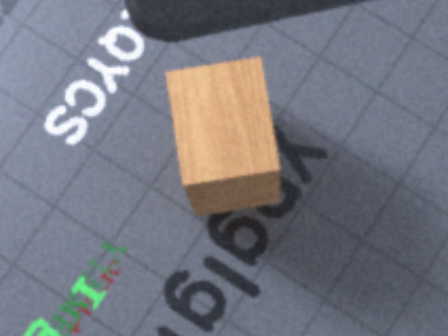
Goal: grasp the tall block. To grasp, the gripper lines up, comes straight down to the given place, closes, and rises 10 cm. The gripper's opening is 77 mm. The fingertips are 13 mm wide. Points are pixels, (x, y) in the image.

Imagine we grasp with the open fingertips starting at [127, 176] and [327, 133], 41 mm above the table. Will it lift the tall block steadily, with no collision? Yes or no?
Yes
